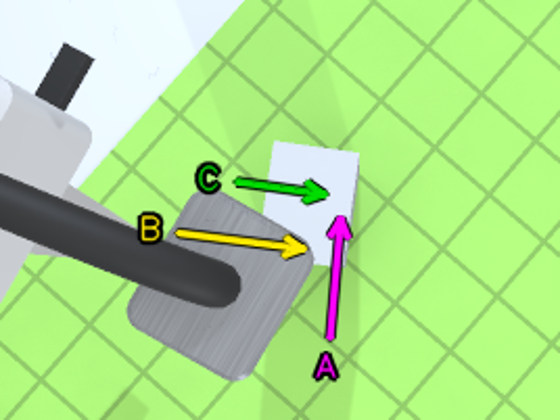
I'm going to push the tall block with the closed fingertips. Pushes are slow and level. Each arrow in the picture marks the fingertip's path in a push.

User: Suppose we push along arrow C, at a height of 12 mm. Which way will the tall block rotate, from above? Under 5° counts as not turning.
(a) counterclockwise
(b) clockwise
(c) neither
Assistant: b
